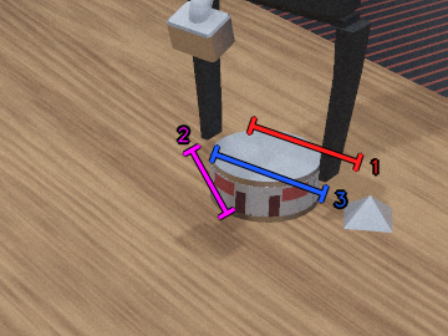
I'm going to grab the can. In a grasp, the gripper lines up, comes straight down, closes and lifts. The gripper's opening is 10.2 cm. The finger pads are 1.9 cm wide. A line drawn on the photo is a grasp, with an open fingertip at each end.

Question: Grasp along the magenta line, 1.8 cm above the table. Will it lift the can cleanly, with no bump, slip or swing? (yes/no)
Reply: no
